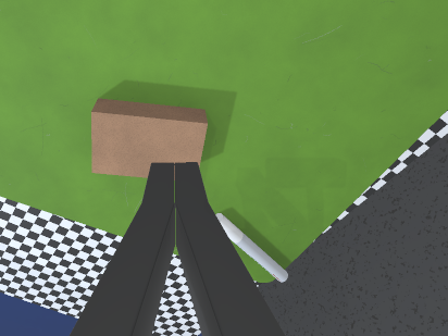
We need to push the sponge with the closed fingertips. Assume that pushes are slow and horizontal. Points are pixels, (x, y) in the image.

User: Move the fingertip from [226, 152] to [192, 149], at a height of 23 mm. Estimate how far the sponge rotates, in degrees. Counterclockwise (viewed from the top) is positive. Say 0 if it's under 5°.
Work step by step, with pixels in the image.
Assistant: In the image, it goes mostly left.
The center of mass is at [148, 141]. Projected to the push's height, it's at [147, 145].
The push's line passes through the center of mass.
Pushing left, through the center of mass, slides it with almost no turn.
Answer: 0
